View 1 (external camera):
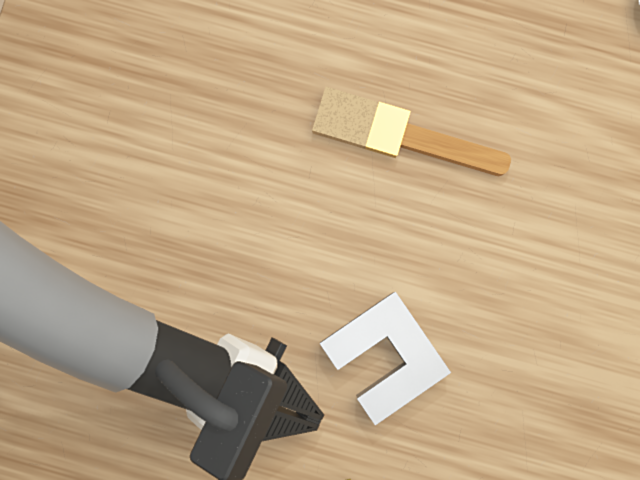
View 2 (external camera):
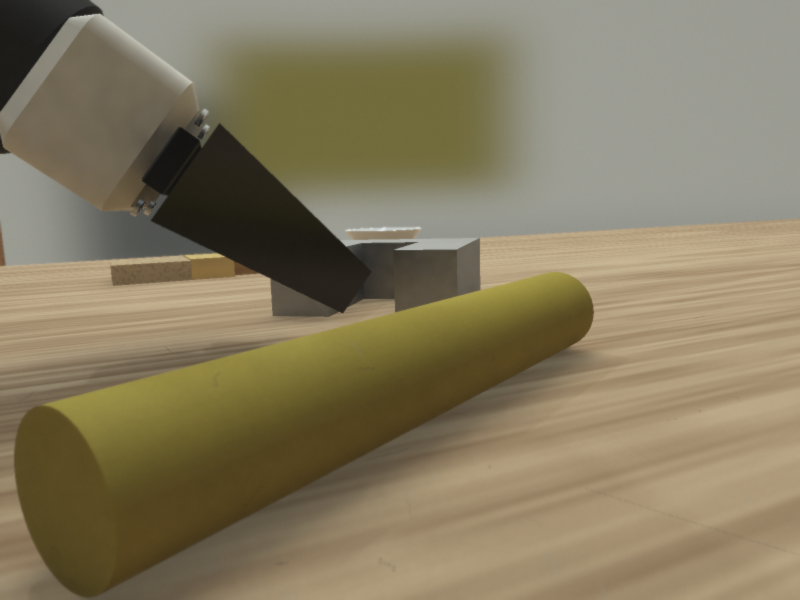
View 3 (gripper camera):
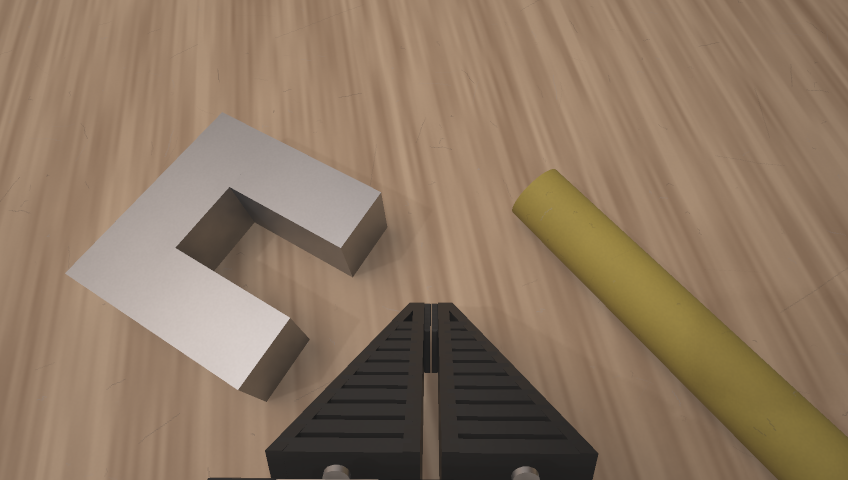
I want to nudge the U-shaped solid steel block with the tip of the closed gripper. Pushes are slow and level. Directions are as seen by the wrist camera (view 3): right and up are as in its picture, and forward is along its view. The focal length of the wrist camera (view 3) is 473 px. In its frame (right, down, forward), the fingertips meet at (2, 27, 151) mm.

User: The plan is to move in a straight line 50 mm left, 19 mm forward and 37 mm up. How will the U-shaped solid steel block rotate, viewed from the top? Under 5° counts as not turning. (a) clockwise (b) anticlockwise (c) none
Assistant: b

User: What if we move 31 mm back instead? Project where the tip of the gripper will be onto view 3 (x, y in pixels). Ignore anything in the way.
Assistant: (432, 345)
